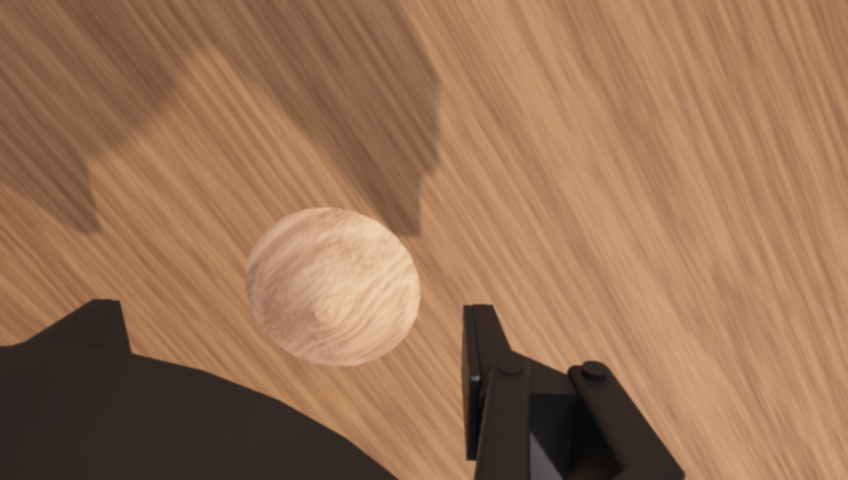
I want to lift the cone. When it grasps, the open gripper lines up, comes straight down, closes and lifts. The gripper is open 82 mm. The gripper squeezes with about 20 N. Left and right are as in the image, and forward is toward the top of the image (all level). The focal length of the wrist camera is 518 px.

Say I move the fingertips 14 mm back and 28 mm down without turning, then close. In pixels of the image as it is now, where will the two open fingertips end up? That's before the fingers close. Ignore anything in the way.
[191, 325] and [458, 329]

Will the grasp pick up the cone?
No
